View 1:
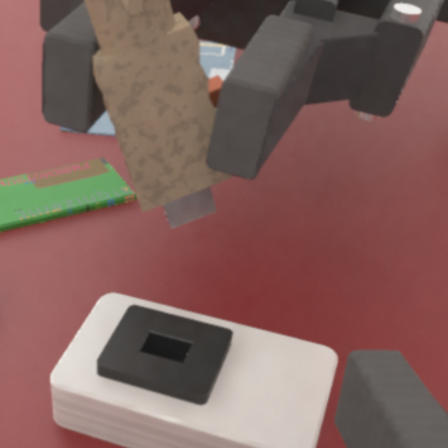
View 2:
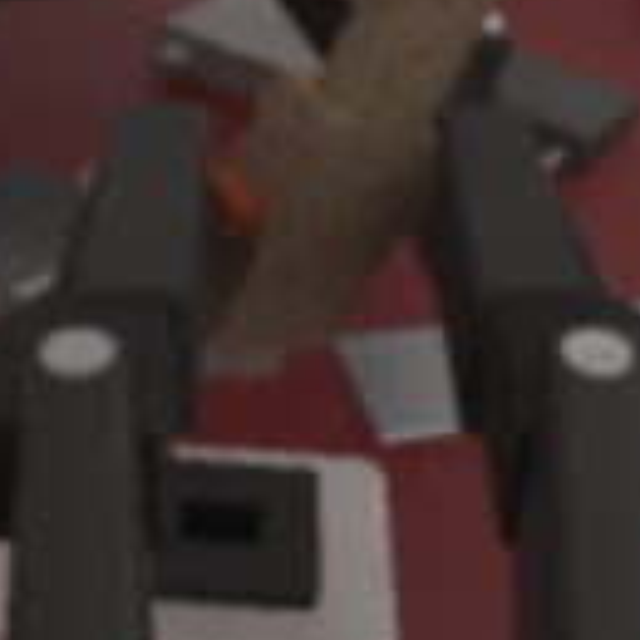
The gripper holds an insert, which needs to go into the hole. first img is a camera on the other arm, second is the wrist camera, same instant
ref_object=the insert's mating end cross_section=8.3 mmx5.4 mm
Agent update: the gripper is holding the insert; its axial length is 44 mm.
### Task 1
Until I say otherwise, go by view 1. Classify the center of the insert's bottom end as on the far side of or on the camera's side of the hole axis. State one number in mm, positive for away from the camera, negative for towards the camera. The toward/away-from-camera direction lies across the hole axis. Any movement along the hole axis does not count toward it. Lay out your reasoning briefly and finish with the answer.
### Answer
View 1: lower end at [190, 213], hole at [166, 346]
View 2: lower end at [227, 358], hole at [220, 521]
Let g be the gap along the axis, d the offset away from view 1's camera, and s the offset to the right in view 1
s ≈ 2.2 mm
In view 1 it looks 23.4 mm out along the axis: 0.74 g + 0.68 d - 0.01 s = 23.4
In view 2 it looks 15.7 mm out along the axis: 0.68 g - 0.7 d - 0.21 s = 15.7
Solving: g = 27.9 mm, d = 4.0 mm
Answer: 4.0

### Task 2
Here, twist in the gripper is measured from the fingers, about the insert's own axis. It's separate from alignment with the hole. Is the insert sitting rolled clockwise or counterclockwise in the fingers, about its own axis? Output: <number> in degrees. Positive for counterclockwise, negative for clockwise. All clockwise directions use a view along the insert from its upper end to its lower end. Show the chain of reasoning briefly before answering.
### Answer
Across its lower end, its midline runs from [169, 222] to [212, 205]
Square in the fingers, that would run from [170, 215] to [211, 211]
So it's rolled about 30° counterclockwise
Answer: 30

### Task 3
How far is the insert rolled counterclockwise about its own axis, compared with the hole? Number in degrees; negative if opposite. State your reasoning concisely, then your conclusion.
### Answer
Across its lower end, its midline runs from [169, 222] to [212, 205]
Matched to the hole, that would run from [170, 216] to [211, 211]
So it's rolled about 30° counterclockwise
Answer: 30

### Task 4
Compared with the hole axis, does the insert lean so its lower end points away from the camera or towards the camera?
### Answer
towards

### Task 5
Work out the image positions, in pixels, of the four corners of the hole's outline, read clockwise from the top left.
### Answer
[149, 331], [192, 342], [183, 362], [139, 350]

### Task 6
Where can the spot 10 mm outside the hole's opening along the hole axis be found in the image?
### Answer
[169, 307]

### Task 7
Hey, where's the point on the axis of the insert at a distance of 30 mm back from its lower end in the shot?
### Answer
[137, 36]

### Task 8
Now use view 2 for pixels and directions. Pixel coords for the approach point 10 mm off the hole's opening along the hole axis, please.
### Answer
[226, 459]

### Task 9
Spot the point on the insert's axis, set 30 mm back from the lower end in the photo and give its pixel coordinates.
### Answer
[372, 102]

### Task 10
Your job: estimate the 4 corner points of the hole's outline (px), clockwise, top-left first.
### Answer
[182, 498], [260, 504], [260, 544], [178, 538]

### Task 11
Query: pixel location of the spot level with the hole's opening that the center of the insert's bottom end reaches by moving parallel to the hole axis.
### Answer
[209, 550]

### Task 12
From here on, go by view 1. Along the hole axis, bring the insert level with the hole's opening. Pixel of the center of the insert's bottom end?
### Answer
[178, 333]

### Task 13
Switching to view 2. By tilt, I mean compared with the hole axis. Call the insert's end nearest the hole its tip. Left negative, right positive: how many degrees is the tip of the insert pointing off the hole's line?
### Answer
-20°

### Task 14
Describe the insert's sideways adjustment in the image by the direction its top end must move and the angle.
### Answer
Left, 20°
